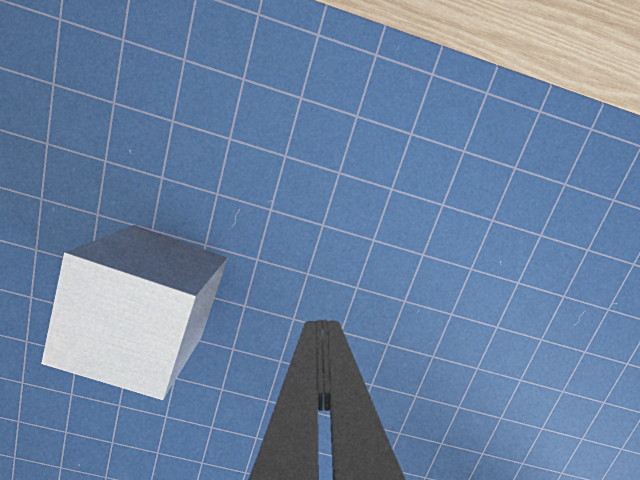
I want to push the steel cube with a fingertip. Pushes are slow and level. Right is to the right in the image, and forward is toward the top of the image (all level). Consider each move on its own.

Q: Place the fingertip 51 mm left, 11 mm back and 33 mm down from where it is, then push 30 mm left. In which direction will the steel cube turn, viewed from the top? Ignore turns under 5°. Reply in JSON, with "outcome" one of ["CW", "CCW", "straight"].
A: {"outcome": "straight"}

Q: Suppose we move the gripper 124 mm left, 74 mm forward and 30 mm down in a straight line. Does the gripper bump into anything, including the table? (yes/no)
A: no

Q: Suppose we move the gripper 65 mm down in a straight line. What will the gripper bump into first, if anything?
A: Nothing
